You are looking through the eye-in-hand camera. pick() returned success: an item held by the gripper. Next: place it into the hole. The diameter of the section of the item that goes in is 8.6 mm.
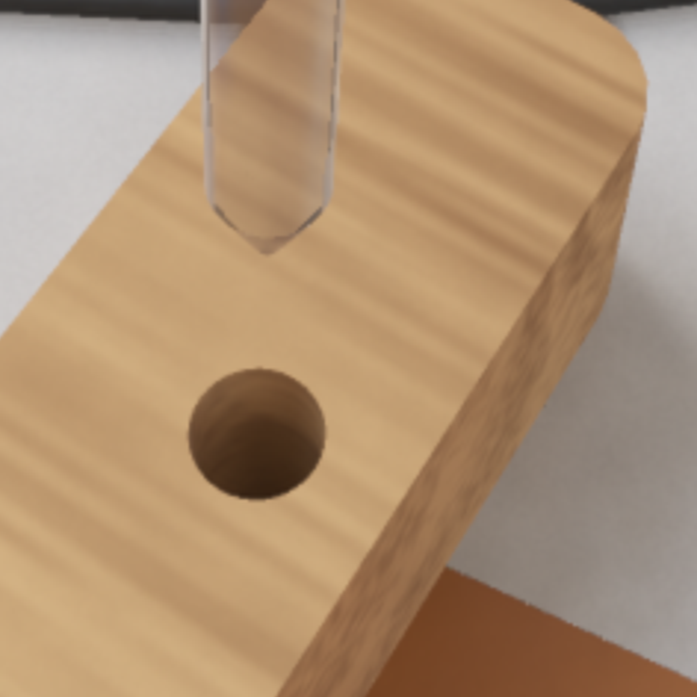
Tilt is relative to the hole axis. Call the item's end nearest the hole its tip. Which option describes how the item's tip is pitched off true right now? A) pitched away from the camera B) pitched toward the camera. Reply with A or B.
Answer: B
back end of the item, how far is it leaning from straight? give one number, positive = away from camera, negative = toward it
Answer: +2°
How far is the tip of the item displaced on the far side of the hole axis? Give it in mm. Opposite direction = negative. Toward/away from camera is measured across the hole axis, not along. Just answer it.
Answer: -6.0
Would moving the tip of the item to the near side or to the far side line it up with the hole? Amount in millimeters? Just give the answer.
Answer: 6.0 mm to the far side
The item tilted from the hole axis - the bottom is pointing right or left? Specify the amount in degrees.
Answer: 2° left
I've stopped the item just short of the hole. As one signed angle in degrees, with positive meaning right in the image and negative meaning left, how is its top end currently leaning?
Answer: 2°
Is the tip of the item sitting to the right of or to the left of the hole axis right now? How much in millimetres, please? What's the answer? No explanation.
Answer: 1.3 mm right
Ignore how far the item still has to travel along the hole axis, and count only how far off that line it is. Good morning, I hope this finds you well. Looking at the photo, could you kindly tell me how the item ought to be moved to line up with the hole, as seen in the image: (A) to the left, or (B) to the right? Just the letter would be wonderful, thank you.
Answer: A
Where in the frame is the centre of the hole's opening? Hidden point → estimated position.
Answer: [257, 433]
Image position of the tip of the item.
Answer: [267, 241]
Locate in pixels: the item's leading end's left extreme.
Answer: [251, 241]
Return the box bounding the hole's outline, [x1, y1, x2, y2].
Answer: [188, 368, 325, 500]
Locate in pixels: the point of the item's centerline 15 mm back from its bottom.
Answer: [270, 118]
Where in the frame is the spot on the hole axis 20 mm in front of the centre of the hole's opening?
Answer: [252, 324]
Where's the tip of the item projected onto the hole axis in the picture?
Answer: [246, 164]
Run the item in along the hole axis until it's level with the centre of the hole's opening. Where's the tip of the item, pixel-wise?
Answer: [275, 501]
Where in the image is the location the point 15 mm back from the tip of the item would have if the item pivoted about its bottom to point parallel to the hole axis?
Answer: [264, 126]
